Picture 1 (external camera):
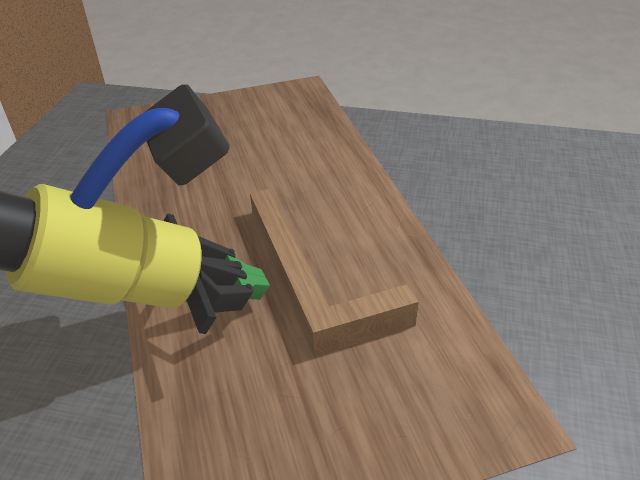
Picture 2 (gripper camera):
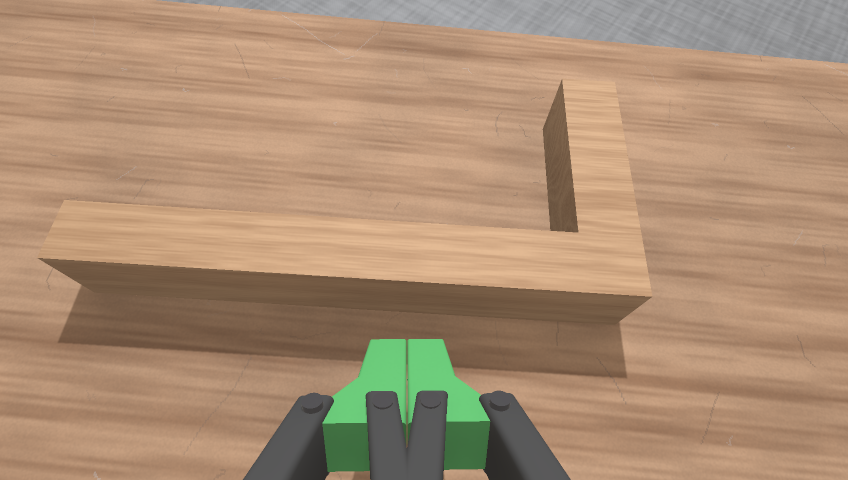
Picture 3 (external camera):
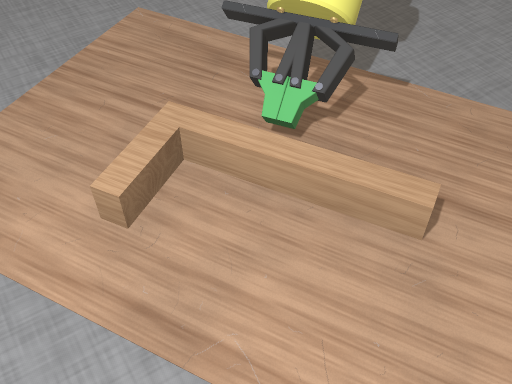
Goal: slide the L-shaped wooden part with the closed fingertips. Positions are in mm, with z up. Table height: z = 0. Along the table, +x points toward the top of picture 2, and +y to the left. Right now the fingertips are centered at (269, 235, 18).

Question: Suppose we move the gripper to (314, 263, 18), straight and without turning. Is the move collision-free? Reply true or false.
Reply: false
